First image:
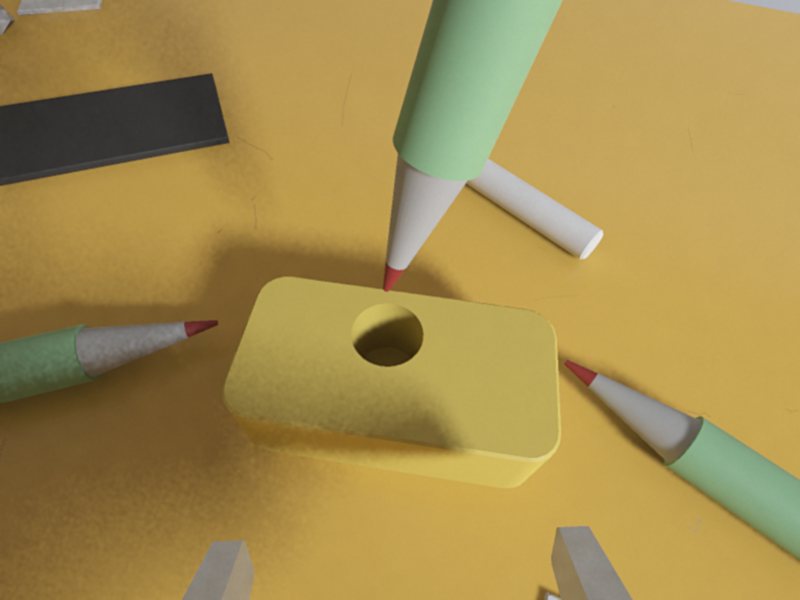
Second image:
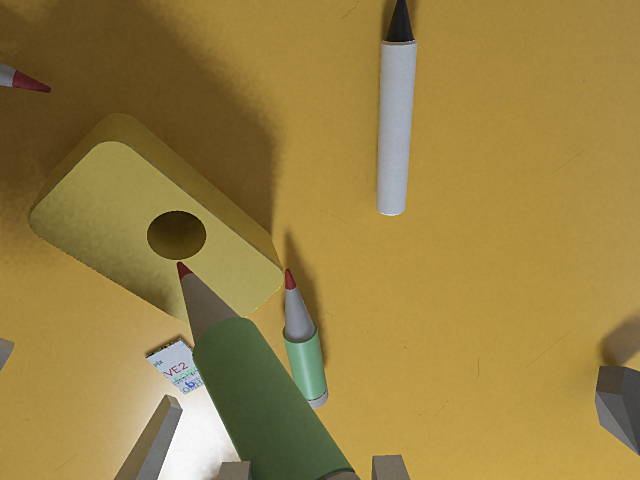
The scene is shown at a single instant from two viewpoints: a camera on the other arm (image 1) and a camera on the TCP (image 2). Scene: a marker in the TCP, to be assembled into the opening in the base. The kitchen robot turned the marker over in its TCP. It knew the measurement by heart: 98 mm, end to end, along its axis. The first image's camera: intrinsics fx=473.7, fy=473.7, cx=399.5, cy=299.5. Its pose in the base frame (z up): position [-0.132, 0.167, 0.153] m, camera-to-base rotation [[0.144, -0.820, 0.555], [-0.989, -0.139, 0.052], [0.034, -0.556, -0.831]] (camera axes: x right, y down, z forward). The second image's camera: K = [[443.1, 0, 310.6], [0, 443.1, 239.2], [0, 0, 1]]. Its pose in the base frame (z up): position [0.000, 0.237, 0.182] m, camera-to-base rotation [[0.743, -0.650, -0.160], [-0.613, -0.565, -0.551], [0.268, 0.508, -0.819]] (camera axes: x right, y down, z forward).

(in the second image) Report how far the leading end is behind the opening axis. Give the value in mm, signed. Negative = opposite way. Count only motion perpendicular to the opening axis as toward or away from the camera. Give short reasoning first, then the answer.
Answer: The second image: leading end at (179, 263), opening at (177, 236)
The first image: leading end at (386, 289), opening at (387, 333)
Let g be the gap along the axis, d the offset away from the second image's camera, and s the offset to the right in the second image
s ≈ 0.3 mm
In the second image it looks 9.3 mm out along the axis: 0.5 g + 0.87 d = 9.3
In the first image it looks 11.6 mm out along the axis: 0.5 g - 0.7 d + 0.51 s = 11.6
Solving: g = 21.0 mm, d = -1.4 mm
Answer: -1.4

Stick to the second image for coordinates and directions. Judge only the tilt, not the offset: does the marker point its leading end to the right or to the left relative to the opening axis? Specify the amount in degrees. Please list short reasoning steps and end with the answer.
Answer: Leading end at (179, 263)
50 mm back along its center line: (239, 367)
If it were straight, that would be at (184, 376)
The difference has a component of 56.0 px to the right
At about 4.08 px/mm, that's 56.0 / 4.08 = 13.7 mm
Its back end leans asin(13.7 / 50) = 16° that way, so its leading end points to the left
Answer: 16 degrees left

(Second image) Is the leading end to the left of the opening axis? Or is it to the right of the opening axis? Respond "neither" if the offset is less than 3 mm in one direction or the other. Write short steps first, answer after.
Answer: Leading end at (179, 263), opening at (177, 236)
Gap along the axis ≈ 21.1 mm
Pushed straight in, it lands at (177, 232)
Its miss has a component of 0.8 px to the right
Scale that way ≈ 2.77 px/mm
Offset = 0.8 / 2.77 = 0.3 mm
Answer: neither

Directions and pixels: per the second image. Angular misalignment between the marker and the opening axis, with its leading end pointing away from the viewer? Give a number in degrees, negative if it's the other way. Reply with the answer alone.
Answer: -2

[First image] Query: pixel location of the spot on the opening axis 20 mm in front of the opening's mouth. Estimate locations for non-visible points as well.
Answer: (388, 295)

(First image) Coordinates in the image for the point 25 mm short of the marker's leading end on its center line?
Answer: (414, 215)

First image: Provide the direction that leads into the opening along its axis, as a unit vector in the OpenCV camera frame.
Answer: [-0.03, 0.56, 0.83]

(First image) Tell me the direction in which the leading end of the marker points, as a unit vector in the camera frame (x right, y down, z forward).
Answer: [-0.27, 0.64, 0.71]

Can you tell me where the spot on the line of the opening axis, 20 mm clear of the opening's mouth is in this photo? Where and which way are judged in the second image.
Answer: (178, 265)

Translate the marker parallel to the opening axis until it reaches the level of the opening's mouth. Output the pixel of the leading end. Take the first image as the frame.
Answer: (385, 329)
